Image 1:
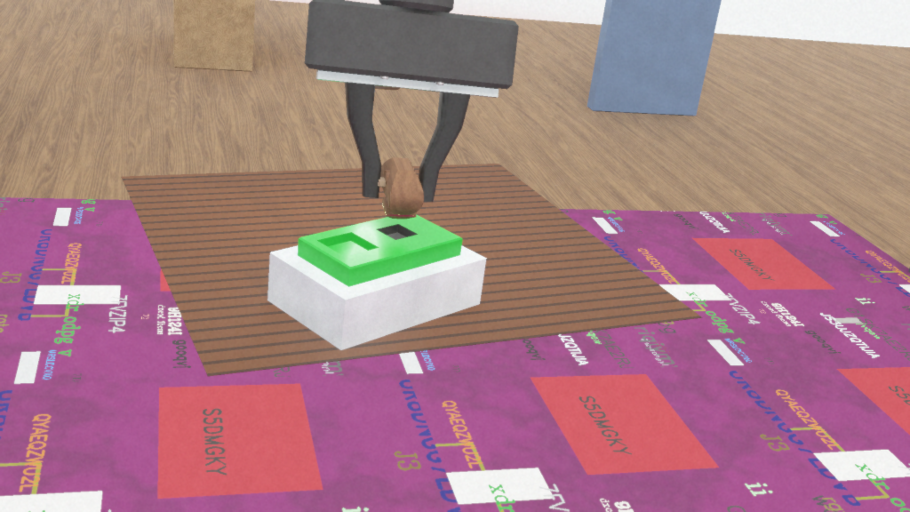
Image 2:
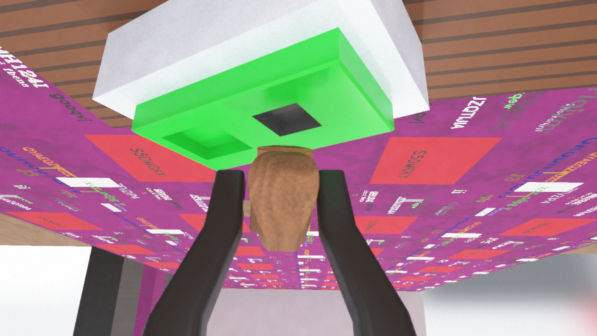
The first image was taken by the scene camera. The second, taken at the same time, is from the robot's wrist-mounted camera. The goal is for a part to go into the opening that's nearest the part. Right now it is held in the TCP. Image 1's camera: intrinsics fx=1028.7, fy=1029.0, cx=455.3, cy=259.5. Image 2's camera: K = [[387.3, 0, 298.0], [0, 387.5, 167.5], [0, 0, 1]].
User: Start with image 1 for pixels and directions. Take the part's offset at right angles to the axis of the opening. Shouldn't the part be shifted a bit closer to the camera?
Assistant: No
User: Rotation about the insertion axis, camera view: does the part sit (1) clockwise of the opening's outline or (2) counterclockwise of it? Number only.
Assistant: 1
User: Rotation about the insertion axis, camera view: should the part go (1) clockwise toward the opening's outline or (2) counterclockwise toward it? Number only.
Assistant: 2
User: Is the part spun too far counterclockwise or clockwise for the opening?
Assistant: Clockwise
